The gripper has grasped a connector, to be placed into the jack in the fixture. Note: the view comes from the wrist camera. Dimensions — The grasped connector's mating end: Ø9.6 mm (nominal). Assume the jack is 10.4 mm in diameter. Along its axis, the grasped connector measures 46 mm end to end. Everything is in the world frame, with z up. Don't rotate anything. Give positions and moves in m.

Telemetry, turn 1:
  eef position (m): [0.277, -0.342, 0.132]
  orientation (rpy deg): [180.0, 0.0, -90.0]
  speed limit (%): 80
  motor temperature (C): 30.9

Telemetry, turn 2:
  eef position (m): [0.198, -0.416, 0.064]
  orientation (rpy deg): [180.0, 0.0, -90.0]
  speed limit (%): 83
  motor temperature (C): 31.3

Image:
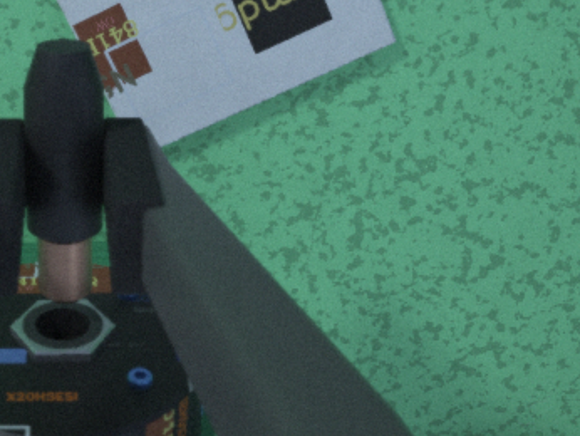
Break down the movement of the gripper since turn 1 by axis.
[-0.079, -0.074, -0.068]
